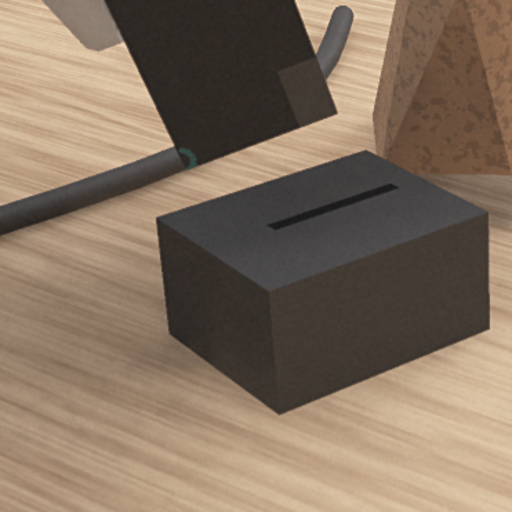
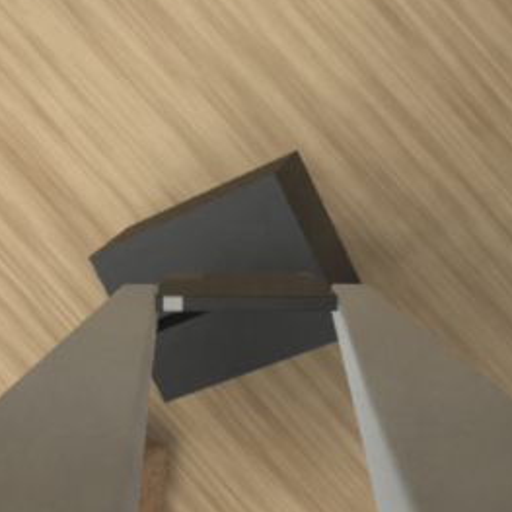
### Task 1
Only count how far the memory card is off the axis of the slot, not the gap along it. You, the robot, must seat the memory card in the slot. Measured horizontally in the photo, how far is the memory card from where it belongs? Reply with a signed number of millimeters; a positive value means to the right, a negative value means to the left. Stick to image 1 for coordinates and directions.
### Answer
-10 mm
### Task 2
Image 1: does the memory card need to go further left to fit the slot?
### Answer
no
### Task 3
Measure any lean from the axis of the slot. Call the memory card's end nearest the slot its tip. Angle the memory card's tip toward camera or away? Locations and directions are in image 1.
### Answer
toward
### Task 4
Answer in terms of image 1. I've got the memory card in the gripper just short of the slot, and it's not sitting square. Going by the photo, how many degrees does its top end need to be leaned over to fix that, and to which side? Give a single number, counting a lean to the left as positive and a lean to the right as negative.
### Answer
-15°
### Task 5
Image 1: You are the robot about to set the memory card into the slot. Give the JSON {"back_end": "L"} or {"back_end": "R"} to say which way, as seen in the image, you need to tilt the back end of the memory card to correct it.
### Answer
{"back_end": "R"}
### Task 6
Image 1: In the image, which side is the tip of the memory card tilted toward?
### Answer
Right
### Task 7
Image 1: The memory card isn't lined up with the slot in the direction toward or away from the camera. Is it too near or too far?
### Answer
Too near
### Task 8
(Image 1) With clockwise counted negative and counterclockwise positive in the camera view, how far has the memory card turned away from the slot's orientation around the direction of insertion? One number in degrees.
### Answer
-26°
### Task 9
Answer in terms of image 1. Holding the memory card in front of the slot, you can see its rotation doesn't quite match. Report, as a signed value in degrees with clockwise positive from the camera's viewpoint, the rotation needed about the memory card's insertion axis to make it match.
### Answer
-26 degrees
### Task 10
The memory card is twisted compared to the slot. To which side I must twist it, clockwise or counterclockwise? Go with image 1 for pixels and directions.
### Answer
Counterclockwise
